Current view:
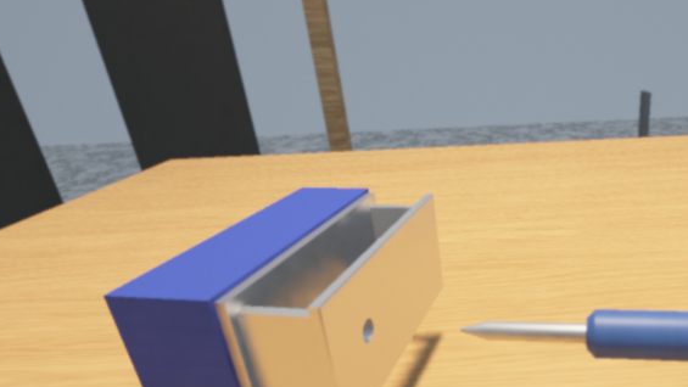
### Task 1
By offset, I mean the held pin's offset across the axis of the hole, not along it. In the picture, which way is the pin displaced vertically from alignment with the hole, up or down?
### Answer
Up
